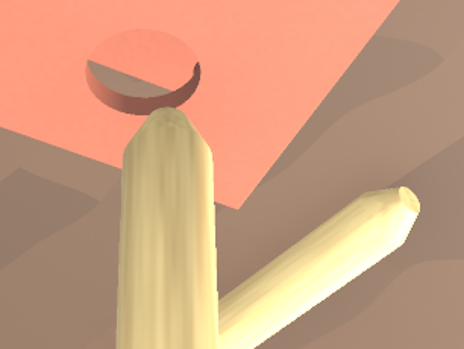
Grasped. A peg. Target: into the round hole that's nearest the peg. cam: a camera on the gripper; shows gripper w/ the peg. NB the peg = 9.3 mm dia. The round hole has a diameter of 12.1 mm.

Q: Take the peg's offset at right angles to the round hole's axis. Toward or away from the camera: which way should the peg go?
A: Toward the camera
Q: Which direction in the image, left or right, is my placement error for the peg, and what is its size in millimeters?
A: Right, 2.6 mm
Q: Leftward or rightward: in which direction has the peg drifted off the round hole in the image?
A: Rightward
